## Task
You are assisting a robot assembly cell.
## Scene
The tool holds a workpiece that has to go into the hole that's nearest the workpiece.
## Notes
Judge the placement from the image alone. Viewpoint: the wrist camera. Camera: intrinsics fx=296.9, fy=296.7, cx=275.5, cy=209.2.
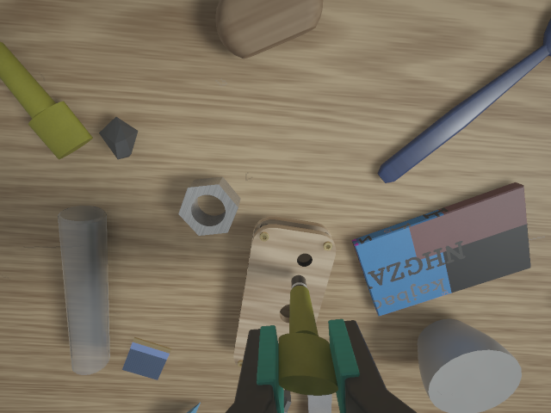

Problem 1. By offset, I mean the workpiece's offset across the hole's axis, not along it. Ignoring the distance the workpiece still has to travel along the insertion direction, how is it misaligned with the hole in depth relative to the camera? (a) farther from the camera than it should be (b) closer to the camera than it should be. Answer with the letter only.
a

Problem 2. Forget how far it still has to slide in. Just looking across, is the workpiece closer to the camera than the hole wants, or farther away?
farther away

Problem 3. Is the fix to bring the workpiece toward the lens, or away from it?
Toward the lens, 8.0 mm.

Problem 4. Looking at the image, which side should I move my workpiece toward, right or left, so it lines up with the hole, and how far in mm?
Right, 5.1 mm

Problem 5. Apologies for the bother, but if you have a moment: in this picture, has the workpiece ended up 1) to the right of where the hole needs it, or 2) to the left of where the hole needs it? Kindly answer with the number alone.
2

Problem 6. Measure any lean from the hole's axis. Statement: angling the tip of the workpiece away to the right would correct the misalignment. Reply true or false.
false

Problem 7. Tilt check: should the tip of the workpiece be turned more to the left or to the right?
left

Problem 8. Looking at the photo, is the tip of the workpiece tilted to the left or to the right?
To the right.
